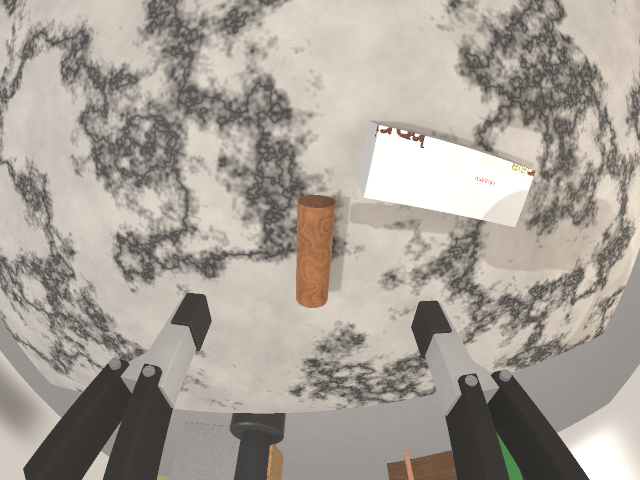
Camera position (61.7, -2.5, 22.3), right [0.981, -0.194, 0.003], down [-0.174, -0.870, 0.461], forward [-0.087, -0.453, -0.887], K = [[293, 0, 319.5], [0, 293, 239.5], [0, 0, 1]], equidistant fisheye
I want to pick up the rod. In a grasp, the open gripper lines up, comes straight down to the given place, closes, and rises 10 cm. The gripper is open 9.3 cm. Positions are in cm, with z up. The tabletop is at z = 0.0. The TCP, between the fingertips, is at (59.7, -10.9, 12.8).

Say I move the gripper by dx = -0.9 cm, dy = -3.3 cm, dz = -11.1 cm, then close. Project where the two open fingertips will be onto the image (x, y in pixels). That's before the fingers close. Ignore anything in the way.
(256, 252) and (368, 255)

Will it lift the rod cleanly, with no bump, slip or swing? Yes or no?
Yes

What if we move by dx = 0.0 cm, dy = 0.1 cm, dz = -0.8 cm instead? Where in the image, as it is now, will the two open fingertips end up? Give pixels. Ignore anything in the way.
(212, 295) and (410, 302)

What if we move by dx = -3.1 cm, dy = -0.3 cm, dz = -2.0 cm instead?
(174, 293) and (345, 303)

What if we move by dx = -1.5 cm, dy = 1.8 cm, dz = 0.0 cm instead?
(166, 280) and (380, 290)

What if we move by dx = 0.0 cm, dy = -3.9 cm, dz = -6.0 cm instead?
(257, 294) and (392, 298)
